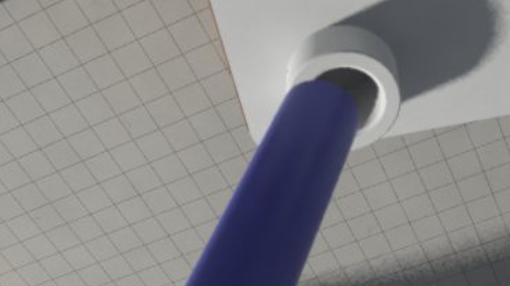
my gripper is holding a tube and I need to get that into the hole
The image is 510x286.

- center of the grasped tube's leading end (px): [320, 115]
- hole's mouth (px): [343, 103]
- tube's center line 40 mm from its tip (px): [261, 243]
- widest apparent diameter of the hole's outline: 77 px
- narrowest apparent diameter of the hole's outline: 66 px
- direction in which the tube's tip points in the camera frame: [0.27, -0.64, 0.71]
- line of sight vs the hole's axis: 30.3°
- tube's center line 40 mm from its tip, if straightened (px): [323, 242]
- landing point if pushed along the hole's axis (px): [319, 82]
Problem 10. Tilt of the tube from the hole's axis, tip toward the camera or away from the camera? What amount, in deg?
toward, 1.2°
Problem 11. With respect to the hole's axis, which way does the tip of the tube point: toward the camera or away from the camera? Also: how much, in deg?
toward, 1.2°
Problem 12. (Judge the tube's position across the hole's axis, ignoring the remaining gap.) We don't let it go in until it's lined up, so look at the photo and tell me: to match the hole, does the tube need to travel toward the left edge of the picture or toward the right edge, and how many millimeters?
Toward the right edge, 5 mm
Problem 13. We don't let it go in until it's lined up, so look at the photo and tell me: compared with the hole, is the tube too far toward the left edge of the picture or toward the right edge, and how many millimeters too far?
Toward the left edge, 5 mm
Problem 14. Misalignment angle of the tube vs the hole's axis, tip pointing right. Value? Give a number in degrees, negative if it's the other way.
15.0
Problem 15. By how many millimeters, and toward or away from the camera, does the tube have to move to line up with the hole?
5 mm away from the camera.
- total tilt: 15.0°
